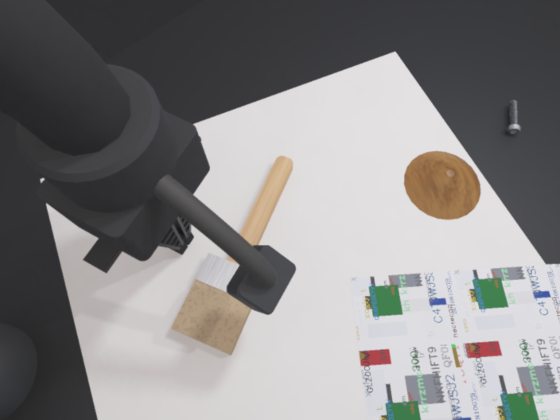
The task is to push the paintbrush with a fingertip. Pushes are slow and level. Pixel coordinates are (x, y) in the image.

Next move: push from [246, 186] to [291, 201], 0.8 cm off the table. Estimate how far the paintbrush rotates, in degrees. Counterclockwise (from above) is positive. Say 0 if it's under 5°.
-20
